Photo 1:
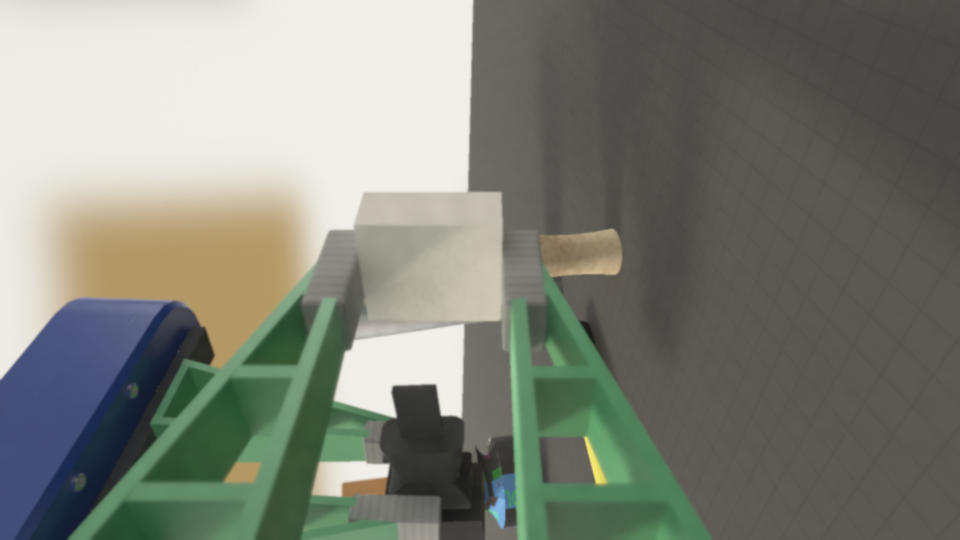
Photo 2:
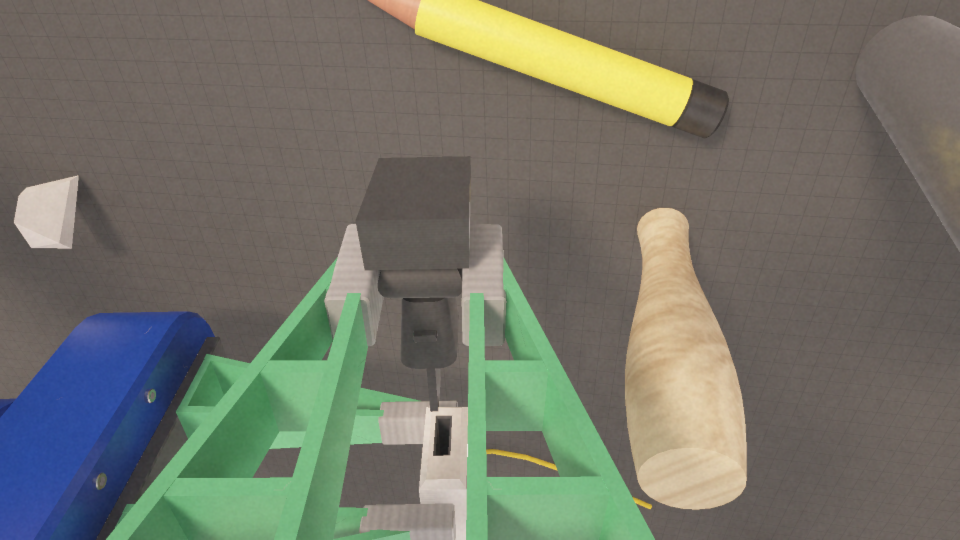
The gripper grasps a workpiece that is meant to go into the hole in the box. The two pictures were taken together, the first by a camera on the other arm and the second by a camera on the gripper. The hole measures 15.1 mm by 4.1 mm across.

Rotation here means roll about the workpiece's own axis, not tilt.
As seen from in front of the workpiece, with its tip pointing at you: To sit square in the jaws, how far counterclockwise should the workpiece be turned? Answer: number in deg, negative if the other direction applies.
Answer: 0

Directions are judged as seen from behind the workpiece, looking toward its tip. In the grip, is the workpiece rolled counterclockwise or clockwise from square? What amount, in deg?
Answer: 0°
